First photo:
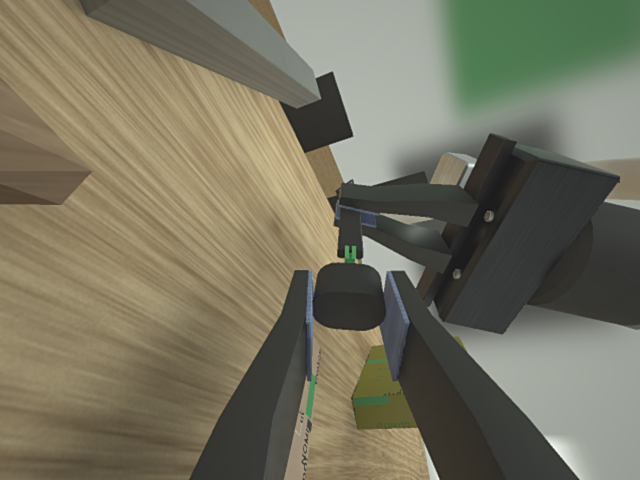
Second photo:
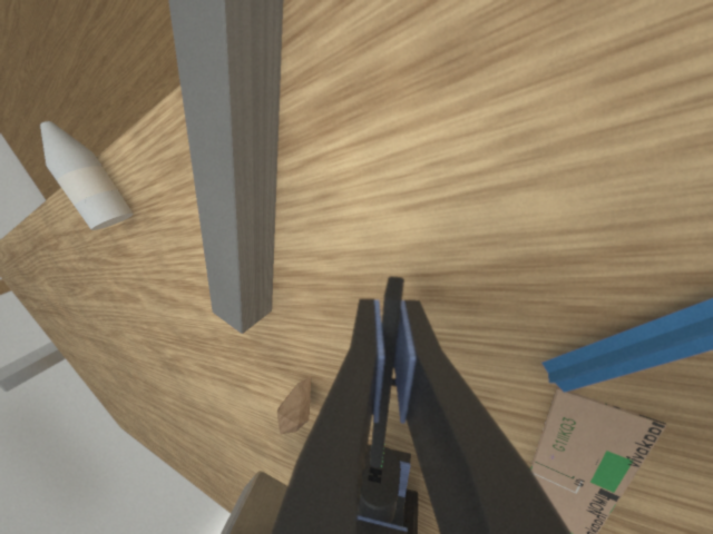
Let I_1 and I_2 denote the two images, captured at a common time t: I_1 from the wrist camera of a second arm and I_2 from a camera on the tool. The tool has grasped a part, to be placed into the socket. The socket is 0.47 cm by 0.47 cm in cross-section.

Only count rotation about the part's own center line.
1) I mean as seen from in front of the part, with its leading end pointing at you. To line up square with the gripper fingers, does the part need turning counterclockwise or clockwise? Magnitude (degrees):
11 deg clockwise
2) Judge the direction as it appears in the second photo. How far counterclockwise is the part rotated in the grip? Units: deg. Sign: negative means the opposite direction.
-11
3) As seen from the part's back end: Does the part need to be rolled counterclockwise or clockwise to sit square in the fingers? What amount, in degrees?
11 deg counterclockwise
